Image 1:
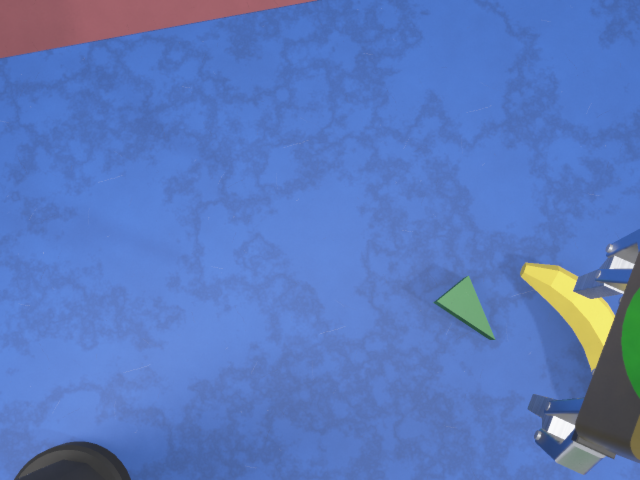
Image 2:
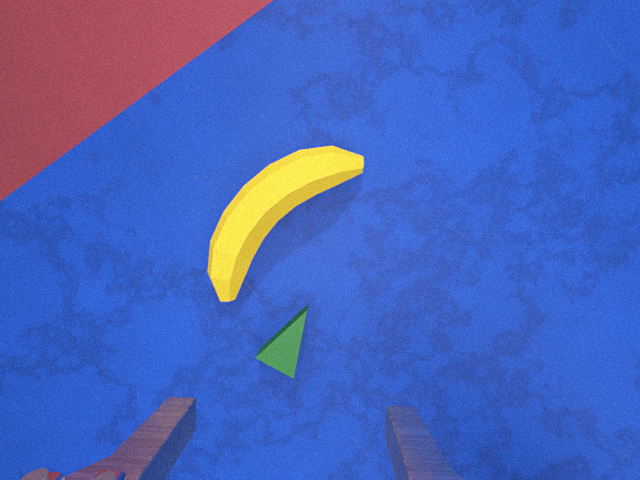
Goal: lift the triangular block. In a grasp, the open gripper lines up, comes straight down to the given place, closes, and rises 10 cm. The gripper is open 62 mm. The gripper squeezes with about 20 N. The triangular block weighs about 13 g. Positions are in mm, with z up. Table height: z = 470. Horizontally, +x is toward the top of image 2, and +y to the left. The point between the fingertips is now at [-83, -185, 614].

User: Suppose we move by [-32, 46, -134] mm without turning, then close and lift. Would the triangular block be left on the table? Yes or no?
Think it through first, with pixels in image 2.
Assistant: Open fingertips: [209, 340] and [291, 343]
Their height above the table: 9 mm
Way in: a finger hits the triangular block at [301, 341].
Answer: Yes
